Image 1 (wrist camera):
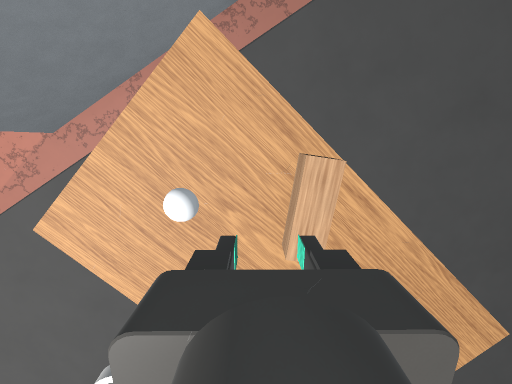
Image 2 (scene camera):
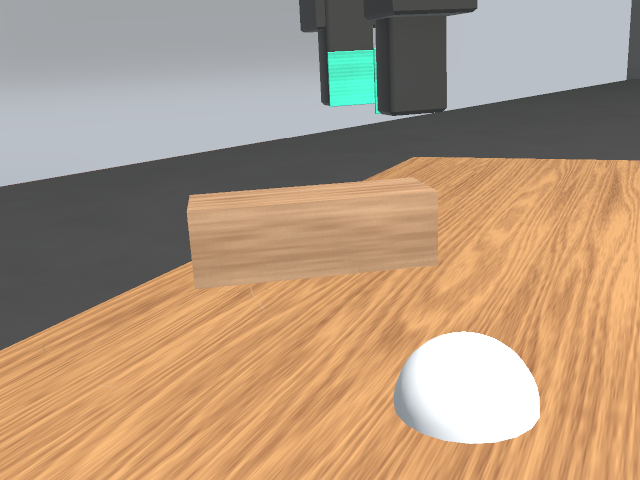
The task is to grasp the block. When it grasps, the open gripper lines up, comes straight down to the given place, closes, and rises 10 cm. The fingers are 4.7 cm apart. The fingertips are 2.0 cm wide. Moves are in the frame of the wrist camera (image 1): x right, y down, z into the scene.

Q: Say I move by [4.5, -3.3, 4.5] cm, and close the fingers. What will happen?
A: It's held firmly, and lifts cleanly.

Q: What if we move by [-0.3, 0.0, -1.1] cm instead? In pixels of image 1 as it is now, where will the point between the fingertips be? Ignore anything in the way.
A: [264, 250]

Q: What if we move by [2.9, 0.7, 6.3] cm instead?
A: [291, 237]

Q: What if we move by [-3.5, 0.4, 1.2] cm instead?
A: [225, 247]

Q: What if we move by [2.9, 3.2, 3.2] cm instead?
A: [297, 271]
